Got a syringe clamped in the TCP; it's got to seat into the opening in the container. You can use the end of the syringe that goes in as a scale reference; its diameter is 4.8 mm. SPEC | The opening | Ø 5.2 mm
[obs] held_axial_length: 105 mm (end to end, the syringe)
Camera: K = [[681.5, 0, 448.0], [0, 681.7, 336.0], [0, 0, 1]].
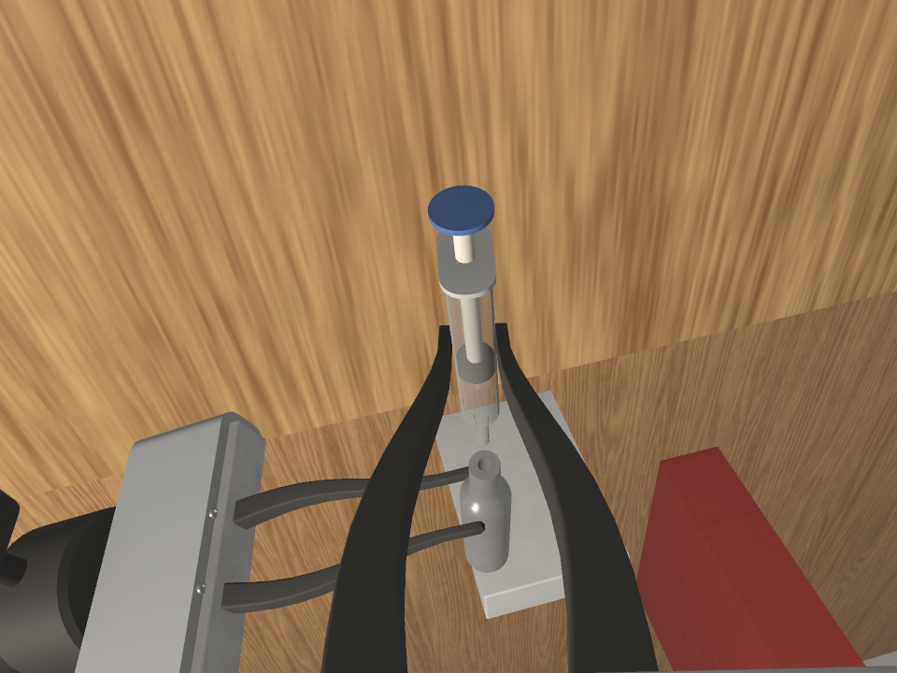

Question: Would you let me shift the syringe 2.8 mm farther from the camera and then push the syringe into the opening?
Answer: Yes. It's already straight, so go ahead.

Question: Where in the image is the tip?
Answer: [483, 440]

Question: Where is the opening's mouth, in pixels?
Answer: [484, 464]

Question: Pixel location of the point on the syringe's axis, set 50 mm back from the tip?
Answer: [475, 354]

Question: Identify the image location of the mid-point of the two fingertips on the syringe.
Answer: [473, 330]

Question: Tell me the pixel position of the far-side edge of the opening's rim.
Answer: [484, 458]

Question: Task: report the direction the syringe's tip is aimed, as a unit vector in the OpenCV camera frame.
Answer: [0.09, 0.60, 0.79]

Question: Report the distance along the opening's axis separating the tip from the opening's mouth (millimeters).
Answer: 24.1 mm

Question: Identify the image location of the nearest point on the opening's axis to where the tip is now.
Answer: [483, 433]
